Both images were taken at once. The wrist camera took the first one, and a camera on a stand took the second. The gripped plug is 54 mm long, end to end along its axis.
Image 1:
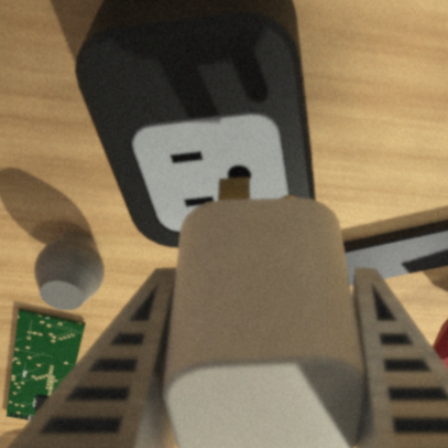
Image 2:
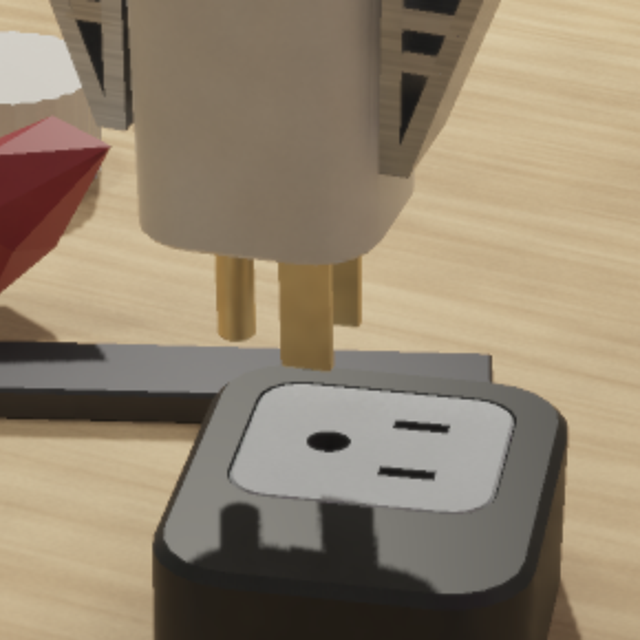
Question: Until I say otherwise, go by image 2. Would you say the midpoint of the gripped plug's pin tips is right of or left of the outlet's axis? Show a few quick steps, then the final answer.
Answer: Tip at [282, 341], outlet at [374, 445]
Gap along the axis ≈ 14.6 mm
Pushed straight in, it lands at [282, 445]
Its miss has a component of 92.2 px left
Scale that way ≈ 7.92 px/mm
Offset = 92.2 / 7.92 = 11.6 mm
Final answer: Left
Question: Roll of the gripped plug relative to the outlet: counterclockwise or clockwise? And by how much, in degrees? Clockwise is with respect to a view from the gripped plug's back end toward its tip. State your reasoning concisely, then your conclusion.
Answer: Across its tip, its midline runs from [219, 333] to [346, 348]
Matched to the outlet, that would run from [217, 336] to [347, 345]
So it's rolled about 7° clockwise
Final answer: Clockwise, 7°
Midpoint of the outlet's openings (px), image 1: [214, 177]
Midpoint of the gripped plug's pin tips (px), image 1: [260, 203]
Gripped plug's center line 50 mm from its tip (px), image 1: [266, 399]
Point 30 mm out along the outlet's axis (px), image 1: [205, 266]
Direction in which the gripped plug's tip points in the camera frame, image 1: [-0.06, -0.73, 0.69]
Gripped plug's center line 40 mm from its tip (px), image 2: [273, 32]
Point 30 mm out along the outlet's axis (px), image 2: [379, 227]
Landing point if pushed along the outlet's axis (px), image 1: [261, 163]
